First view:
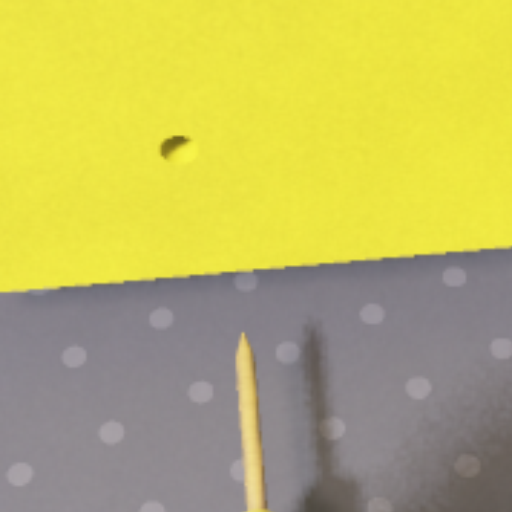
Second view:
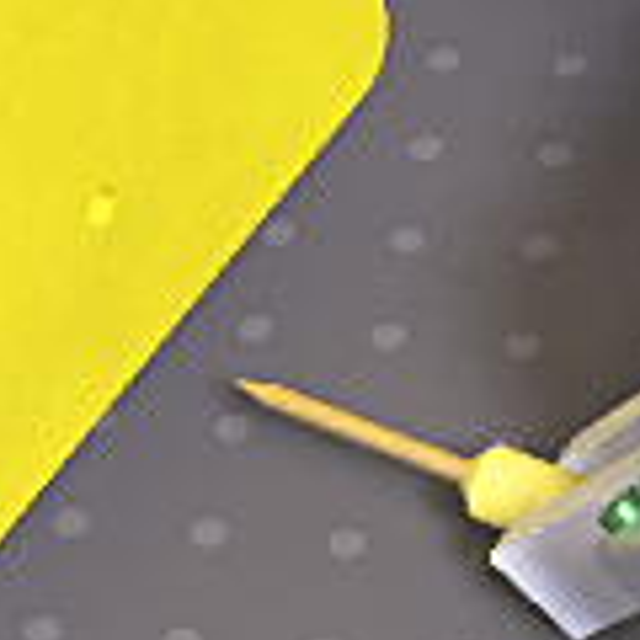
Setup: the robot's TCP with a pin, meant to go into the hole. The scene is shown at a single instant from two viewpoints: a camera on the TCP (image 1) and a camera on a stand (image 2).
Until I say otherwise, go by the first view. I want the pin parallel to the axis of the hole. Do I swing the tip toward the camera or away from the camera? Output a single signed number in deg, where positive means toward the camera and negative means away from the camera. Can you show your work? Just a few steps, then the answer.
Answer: If it were straight, the pin would be seen about 57° from end-on
It's seen about 57° from end-on
Its back end leans 57 - 57 = 0°
Final answer: 0
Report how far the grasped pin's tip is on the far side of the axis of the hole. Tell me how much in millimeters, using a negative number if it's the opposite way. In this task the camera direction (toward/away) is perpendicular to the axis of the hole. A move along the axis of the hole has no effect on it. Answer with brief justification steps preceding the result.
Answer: The first view: tip at (243, 333), hole at (179, 150)
The second view: tip at (238, 382), hole at (101, 209)
Let g be the gap along the axis, d the offset away from the first view's camera, and s the offset to the right in the first view
s ≈ 6.7 mm
In the first view it looks 24.6 mm out along the axis: 0.75 g + 0.66 d - 0.02 s = 24.6
In the second view it looks 12.0 mm across the axis (down is positive): 0.66 d - 0.75 s = 12.0
Solving: g = 10.3 mm, d = 25.8 mm
Final answer: 25.8
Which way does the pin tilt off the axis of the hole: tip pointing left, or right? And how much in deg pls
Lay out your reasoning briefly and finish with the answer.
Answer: Tip at (243, 333)
20 mm back along its center line: (253, 460)
If it were straight, that would be at (253, 460)
The difference has a component of 0.0 px left
At about 7.42 px/mm, that's 0.0 / 7.42 = 0.0 mm
Its back end leans asin(0.0 / 20) = 0° that way
Final answer: 0 degrees
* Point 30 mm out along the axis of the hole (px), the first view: (191, 360)
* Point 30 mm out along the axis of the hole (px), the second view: (356, 306)
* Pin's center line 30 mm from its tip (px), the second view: (487, 481)
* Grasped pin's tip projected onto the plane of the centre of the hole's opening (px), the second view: (156, 350)
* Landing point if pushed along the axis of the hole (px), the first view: (238, 272)
